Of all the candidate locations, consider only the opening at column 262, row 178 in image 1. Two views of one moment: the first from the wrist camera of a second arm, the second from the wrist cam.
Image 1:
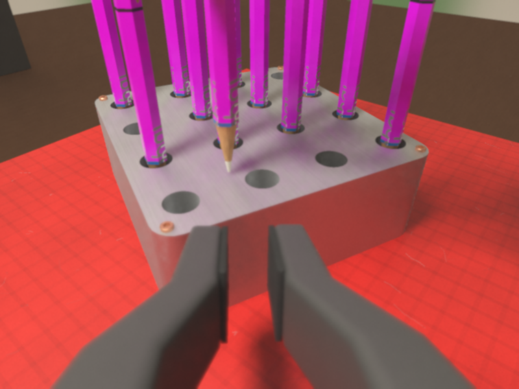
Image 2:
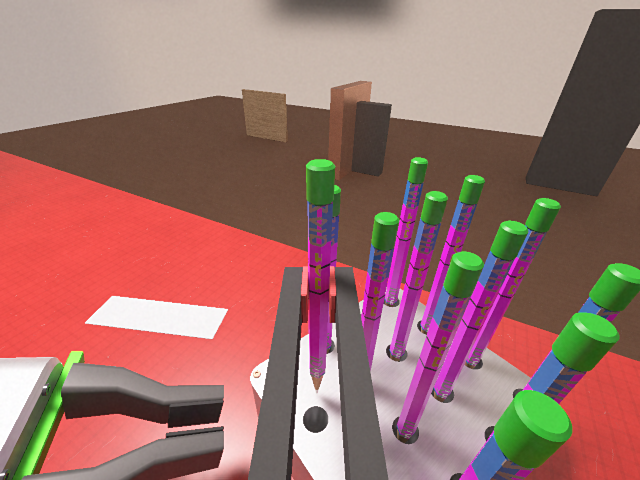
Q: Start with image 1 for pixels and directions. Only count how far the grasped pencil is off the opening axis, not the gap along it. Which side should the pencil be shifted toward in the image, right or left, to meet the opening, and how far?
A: Right, 13.9 mm
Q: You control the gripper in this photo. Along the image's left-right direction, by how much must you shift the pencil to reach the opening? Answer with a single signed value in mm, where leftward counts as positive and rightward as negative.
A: -13.9 mm
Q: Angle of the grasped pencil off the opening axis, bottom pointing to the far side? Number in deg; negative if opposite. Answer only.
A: 0
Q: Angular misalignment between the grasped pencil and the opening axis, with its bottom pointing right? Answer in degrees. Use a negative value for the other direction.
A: 0
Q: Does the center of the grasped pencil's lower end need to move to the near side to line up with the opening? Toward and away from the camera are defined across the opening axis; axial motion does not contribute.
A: yes
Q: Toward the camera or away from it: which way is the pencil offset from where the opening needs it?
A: Away
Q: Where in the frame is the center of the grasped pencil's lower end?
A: [229, 171]
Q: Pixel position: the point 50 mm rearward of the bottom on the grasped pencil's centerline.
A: [222, 49]
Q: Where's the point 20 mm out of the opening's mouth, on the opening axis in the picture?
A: [262, 135]
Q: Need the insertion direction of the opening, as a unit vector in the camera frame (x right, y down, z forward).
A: [0.00, 0.81, 0.59]
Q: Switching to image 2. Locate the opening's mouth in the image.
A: [315, 419]
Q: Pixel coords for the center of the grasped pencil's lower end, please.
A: [316, 392]
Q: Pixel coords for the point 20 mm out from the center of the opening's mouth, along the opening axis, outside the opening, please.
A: [316, 400]
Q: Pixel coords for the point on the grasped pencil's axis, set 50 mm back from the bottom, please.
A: [317, 338]
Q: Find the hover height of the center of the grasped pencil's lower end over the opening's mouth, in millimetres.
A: 1.4 mm
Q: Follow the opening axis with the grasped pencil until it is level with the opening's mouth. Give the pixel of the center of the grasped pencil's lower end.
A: [316, 394]
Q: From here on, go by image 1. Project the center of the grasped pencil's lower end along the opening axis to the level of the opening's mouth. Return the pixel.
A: [229, 174]
